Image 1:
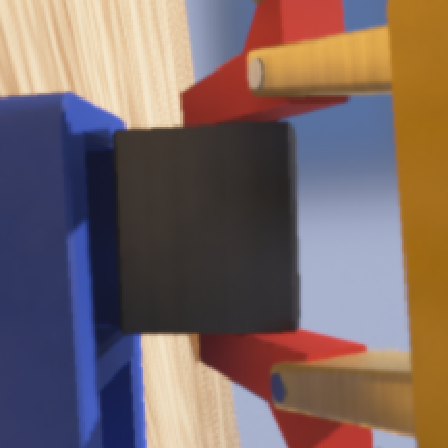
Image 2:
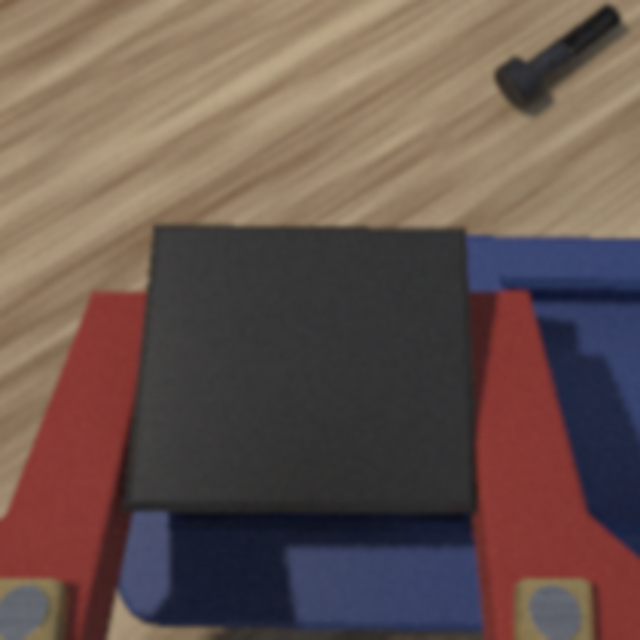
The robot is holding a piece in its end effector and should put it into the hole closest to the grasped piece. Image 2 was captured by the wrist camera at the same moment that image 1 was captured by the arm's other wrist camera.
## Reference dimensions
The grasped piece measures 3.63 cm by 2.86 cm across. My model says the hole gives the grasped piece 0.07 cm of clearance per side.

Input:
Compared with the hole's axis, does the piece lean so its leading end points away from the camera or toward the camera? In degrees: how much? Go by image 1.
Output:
Away, 2°
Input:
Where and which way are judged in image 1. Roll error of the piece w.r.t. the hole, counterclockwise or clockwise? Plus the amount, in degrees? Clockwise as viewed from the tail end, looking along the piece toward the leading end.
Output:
Counterclockwise, 1°
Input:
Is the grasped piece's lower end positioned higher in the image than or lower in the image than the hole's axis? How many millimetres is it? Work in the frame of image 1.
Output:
Higher, 2 mm
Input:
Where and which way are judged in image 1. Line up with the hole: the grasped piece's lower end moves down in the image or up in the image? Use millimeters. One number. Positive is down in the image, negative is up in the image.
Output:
2
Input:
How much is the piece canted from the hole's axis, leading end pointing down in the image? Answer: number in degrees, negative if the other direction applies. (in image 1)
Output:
-1
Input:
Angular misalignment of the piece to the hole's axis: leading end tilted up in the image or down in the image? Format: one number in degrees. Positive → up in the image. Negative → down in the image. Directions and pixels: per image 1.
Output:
1
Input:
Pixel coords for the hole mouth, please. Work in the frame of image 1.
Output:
(112, 240)
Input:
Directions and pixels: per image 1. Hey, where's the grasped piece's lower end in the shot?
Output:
(133, 228)
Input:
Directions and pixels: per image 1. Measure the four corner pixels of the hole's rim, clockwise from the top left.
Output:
(85, 137), (123, 149), (133, 323), (98, 351)
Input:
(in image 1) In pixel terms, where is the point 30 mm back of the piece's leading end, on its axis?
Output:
(288, 224)
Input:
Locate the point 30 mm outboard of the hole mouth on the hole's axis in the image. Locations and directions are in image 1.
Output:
(265, 232)
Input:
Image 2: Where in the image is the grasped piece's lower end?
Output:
(308, 389)
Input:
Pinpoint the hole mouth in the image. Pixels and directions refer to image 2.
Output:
(324, 394)
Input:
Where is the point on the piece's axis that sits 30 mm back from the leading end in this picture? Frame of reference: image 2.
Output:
(306, 360)
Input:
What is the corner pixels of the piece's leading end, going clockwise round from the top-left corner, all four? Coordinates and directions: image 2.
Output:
(189, 284), (432, 286), (439, 504), (170, 504)
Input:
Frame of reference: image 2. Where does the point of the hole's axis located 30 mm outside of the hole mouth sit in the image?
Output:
(320, 359)
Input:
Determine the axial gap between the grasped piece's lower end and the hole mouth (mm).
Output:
4 mm
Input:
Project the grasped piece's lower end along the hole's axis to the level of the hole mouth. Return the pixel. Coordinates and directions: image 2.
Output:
(309, 393)
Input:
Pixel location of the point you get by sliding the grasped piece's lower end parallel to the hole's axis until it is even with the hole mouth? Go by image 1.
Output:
(111, 229)
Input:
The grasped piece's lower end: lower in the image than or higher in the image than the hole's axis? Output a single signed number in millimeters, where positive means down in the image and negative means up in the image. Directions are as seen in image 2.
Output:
0
